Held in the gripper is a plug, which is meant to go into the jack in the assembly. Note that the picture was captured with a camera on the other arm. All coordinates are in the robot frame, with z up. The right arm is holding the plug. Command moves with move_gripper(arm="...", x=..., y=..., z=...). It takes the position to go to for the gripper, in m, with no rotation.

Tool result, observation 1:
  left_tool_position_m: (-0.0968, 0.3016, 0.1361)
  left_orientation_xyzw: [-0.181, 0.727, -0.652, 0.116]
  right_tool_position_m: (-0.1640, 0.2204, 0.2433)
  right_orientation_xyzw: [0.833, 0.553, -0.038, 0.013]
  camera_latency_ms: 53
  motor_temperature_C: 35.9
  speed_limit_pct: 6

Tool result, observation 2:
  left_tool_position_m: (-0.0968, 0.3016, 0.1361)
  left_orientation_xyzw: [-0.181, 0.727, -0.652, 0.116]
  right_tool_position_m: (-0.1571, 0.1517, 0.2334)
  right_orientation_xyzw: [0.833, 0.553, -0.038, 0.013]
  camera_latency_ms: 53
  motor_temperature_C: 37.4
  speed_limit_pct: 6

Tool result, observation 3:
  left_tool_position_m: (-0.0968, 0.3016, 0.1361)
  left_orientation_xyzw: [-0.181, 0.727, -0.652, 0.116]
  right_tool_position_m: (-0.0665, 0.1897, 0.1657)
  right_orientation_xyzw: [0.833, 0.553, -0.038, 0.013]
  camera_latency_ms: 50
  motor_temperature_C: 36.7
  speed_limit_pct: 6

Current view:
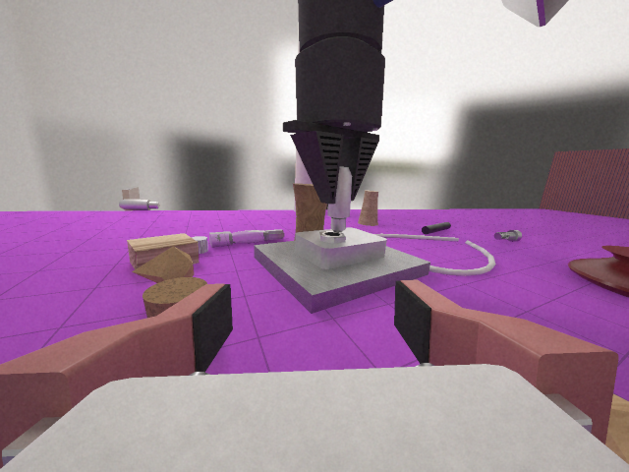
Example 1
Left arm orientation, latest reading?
[-0.181, 0.727, -0.652, 0.116]
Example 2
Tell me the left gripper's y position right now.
0.3016 m
